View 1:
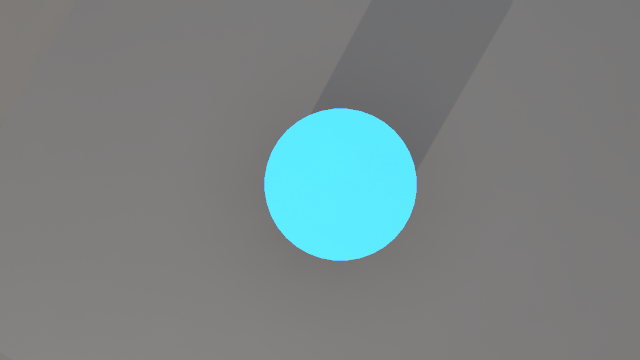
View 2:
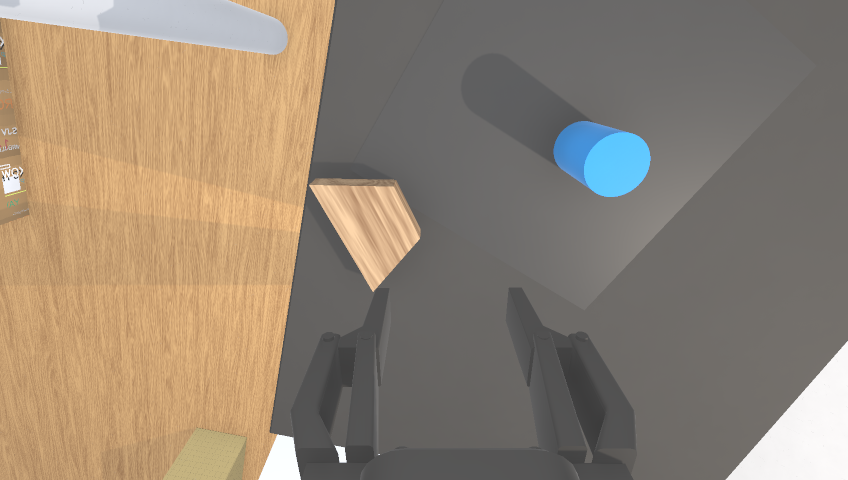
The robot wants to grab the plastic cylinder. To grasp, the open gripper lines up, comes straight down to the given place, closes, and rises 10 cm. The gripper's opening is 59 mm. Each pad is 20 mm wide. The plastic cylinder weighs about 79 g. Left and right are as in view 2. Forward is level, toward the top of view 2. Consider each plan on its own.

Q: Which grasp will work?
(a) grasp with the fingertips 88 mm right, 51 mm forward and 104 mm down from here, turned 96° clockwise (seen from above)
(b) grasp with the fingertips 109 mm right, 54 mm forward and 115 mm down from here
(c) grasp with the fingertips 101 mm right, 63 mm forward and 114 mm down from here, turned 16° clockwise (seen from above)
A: (b)

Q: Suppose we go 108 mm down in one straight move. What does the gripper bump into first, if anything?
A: Nothing

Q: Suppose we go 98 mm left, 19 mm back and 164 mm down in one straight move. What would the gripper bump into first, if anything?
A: The trapezoidal block

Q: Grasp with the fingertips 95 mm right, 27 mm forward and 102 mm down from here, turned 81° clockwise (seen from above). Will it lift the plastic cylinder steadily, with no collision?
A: No.

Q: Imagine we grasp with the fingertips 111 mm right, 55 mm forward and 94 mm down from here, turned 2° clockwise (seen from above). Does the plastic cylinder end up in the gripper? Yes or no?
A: Yes

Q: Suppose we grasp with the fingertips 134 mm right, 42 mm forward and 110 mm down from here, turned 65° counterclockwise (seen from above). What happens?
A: It slips out as the fingers close.

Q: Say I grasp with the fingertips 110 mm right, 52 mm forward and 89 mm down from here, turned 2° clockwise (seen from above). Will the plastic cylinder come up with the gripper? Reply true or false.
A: true

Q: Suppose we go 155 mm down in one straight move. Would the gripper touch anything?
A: Yes

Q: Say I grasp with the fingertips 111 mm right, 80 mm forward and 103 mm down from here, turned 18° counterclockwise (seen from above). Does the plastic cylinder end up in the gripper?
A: No.

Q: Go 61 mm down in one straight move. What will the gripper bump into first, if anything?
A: Nothing

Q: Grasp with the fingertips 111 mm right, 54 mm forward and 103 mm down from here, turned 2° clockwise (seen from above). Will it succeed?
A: Yes

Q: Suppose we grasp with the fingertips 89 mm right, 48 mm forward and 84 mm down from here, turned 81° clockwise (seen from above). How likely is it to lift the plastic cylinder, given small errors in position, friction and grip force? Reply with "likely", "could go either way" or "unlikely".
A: could go either way

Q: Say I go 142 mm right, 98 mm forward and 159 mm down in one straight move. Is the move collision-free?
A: No

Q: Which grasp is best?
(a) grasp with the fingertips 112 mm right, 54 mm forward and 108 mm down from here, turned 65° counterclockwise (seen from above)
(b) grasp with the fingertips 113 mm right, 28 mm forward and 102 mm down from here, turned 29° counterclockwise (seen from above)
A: (a)
